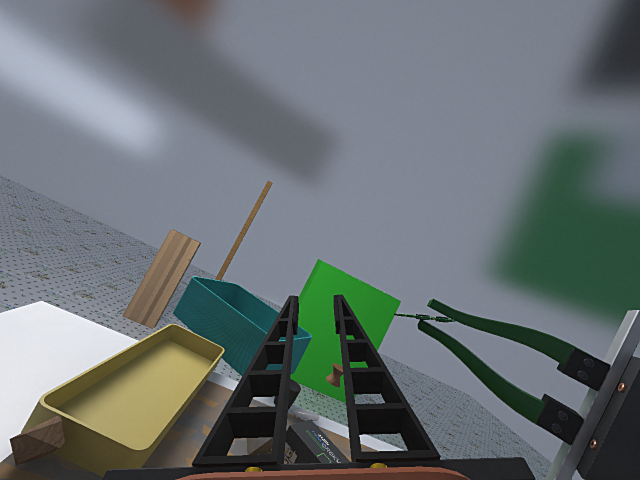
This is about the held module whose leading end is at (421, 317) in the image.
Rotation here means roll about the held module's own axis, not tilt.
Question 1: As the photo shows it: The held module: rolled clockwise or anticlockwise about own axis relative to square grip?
Anticlockwise

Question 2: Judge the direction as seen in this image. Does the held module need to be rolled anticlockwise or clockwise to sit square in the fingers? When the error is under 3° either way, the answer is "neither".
Clockwise

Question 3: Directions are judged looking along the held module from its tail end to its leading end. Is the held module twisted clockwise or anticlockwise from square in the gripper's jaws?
Clockwise

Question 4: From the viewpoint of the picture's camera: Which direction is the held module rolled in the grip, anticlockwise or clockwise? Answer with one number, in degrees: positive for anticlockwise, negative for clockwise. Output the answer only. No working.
24
